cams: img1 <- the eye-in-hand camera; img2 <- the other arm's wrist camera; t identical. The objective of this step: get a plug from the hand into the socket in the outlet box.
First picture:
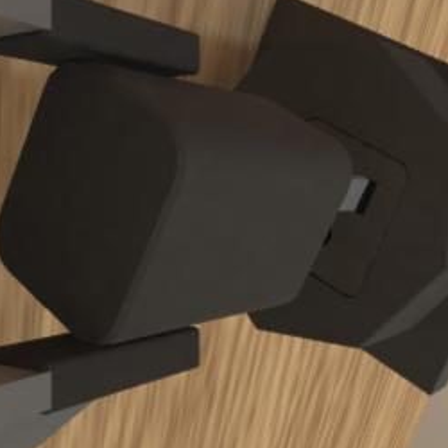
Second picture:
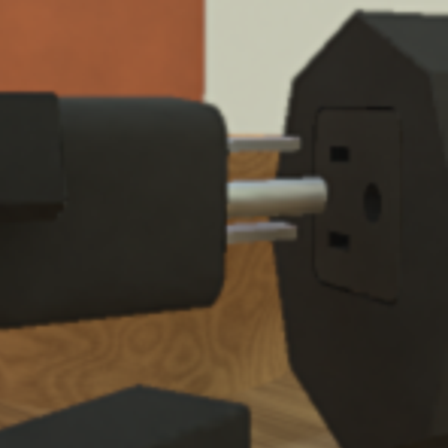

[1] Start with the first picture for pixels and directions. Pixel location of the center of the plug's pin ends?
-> [322, 200]
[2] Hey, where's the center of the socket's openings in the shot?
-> [330, 206]
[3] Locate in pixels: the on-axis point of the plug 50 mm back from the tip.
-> [100, 200]
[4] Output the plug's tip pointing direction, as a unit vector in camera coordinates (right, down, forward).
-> [0.46, 0.00, 0.89]
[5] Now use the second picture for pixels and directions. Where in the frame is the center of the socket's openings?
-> [354, 200]
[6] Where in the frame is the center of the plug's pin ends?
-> [305, 190]
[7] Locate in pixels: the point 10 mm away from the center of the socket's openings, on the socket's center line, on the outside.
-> [288, 204]
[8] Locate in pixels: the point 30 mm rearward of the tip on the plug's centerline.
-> [83, 201]
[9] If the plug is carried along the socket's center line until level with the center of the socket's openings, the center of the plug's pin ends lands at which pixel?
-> [348, 188]
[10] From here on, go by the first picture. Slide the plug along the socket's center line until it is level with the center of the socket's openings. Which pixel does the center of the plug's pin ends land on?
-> [340, 200]
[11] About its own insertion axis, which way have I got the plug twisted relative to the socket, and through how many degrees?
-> Clockwise, through 3.2 degrees.
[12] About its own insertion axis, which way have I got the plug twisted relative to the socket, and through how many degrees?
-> Clockwise, through 3.2 degrees.
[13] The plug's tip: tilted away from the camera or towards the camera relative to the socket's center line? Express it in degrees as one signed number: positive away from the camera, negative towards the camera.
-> 0.0
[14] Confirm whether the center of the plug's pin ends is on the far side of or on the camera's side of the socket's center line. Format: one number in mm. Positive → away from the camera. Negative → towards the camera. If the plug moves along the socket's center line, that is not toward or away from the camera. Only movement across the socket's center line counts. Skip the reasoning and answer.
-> -2.3
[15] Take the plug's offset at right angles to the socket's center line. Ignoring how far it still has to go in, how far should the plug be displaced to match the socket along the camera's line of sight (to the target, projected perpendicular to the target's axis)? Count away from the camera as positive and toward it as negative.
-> +2.3 mm
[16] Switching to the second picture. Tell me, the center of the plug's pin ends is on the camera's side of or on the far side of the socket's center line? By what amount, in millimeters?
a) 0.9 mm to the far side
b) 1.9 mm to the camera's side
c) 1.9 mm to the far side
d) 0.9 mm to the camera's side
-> c
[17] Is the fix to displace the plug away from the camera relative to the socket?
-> No
